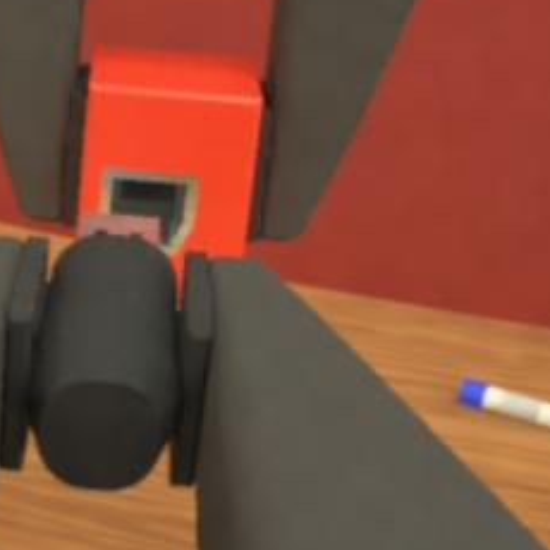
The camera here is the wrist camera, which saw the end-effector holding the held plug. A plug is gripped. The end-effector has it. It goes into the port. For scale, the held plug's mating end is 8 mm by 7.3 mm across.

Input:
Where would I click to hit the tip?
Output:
[117, 246]
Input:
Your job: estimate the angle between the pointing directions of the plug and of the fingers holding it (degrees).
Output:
0 degrees
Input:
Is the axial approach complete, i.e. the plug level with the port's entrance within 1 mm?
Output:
no
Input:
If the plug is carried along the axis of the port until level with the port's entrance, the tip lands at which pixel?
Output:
[121, 205]
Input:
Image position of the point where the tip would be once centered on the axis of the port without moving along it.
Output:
[145, 254]
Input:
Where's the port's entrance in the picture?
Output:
[147, 212]
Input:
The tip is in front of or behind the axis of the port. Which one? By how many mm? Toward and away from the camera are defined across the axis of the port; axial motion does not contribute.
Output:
in front, 1 mm
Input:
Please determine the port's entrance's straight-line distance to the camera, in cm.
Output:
14.5 cm
